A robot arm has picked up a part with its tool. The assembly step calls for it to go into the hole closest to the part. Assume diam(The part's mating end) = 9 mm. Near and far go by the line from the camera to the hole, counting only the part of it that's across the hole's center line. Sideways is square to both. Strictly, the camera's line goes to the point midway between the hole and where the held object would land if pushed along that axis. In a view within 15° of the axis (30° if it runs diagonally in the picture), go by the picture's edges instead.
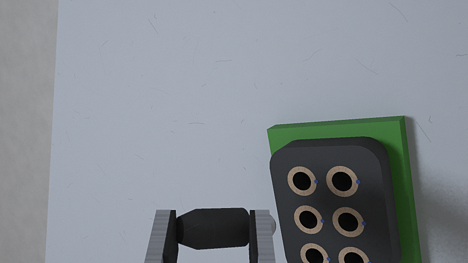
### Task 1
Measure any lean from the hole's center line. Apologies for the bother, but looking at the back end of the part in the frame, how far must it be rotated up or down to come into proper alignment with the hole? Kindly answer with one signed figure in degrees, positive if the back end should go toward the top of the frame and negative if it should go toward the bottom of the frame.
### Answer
-32°
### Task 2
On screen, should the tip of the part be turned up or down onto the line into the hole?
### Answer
up
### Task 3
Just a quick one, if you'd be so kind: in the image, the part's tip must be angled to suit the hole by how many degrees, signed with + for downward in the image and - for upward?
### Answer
-32°
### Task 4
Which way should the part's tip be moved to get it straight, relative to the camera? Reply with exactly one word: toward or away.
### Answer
away
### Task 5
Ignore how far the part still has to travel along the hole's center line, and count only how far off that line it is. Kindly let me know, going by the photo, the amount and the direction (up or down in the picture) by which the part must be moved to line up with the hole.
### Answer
Up, 5.7 mm
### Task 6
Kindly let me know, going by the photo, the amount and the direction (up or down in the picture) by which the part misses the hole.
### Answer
Down, 5.7 mm
